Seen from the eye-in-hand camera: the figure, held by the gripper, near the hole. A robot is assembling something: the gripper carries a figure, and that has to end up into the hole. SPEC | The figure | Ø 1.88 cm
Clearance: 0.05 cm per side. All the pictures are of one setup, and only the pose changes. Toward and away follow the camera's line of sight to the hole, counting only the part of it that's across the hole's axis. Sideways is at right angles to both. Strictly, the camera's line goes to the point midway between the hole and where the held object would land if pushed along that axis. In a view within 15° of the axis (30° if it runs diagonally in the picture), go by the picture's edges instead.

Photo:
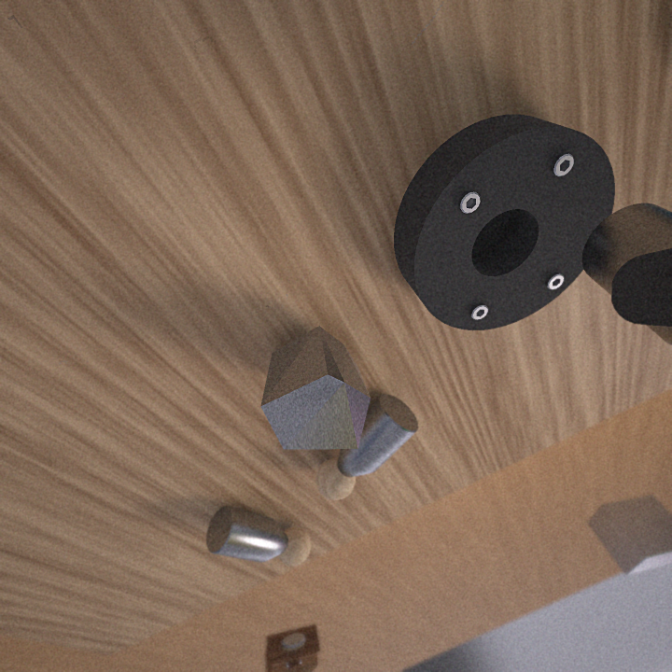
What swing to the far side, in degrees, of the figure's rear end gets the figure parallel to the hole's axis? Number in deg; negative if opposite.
10
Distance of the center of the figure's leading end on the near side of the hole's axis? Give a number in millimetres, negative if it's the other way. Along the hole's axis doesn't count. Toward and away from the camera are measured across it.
-6.0
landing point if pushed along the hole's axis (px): (556, 206)
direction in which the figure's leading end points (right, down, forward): [-0.06, -0.58, 0.81]

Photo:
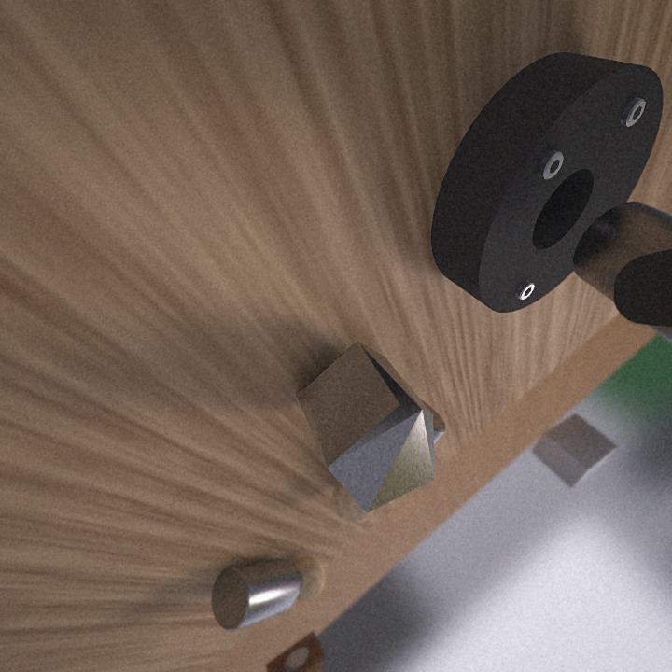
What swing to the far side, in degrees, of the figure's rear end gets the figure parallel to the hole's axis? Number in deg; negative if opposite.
19
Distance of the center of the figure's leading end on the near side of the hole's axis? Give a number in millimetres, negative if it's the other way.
-0.3
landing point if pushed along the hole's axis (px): (559, 218)
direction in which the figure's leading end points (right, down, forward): [-0.24, -0.59, 0.77]

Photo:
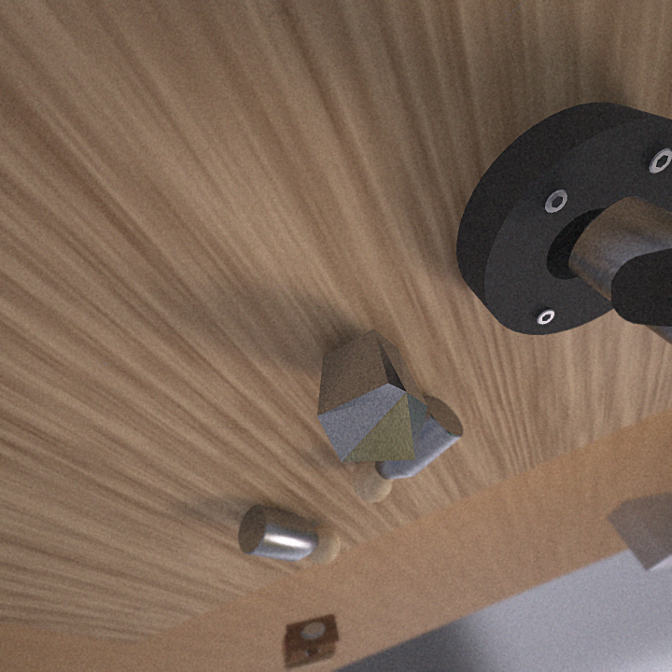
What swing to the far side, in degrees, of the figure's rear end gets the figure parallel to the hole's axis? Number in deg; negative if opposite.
-12
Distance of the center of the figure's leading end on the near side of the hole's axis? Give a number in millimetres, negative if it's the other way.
11.6
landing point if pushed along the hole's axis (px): (569, 214)
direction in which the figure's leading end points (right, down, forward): [-0.41, -0.65, 0.64]

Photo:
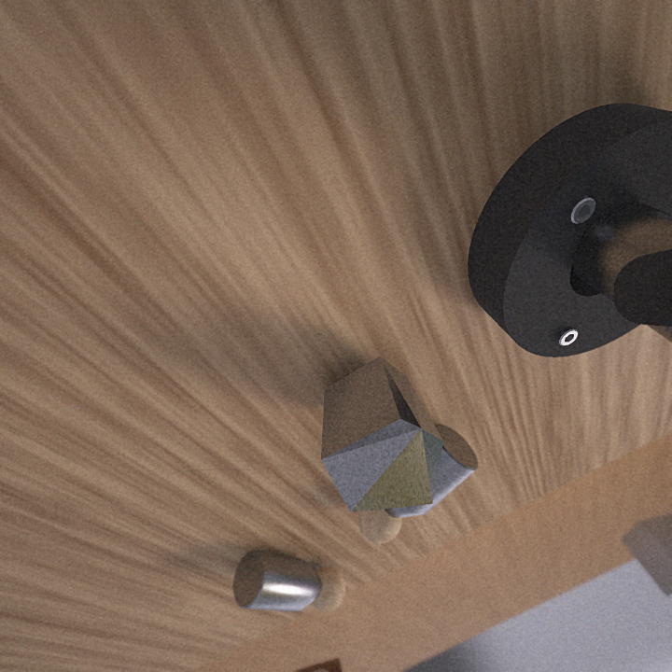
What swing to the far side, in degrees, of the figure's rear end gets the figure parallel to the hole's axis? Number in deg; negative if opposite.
1
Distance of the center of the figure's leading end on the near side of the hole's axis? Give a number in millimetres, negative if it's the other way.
4.4
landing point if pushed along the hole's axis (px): (608, 241)
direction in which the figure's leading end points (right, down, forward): [-0.24, -0.59, 0.77]

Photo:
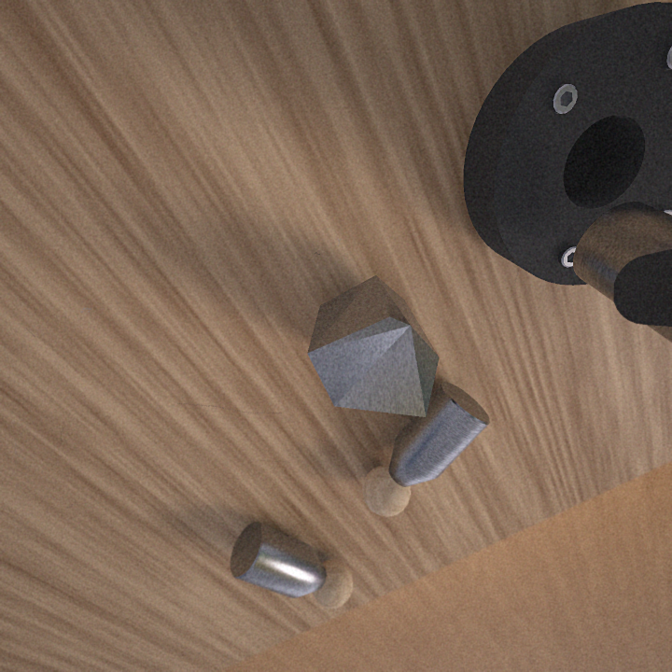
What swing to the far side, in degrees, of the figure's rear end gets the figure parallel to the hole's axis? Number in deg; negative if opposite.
-6
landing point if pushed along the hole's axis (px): (575, 229)
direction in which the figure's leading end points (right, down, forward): [-0.24, -0.59, 0.77]
